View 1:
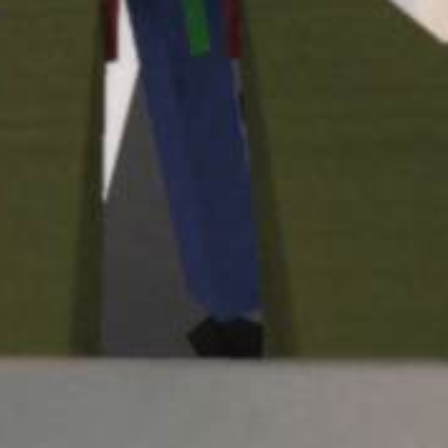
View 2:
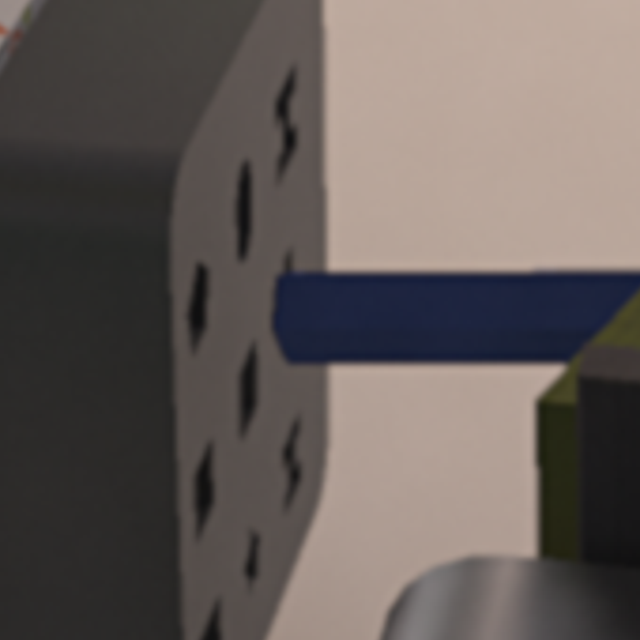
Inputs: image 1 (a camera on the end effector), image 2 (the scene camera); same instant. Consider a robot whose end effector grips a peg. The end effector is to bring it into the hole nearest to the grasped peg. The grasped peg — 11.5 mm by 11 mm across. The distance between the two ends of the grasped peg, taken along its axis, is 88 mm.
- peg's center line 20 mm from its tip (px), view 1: (212, 190)
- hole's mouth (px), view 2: (198, 306)
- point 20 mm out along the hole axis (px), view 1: (227, 245)
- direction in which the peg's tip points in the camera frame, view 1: [0.22, 0.79, 0.57]
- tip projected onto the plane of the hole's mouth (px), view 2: (200, 306)
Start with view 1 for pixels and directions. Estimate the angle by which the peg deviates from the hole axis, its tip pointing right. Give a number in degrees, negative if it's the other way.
7
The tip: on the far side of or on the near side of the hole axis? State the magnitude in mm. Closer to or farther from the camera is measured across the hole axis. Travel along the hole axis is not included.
far side, 0.7 mm
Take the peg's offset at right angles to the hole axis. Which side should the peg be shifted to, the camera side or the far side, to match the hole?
The camera side, 0.7 mm.
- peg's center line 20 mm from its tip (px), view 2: (446, 312)
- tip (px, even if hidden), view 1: (231, 291)
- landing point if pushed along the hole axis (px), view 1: (231, 337)
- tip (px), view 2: (281, 313)
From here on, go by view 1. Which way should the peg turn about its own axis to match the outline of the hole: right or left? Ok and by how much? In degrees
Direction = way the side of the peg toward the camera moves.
left, 9 degrees
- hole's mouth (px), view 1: (227, 341)
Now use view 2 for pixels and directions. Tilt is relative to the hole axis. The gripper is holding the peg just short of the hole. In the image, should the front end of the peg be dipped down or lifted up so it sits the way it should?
up
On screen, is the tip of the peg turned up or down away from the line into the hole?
down
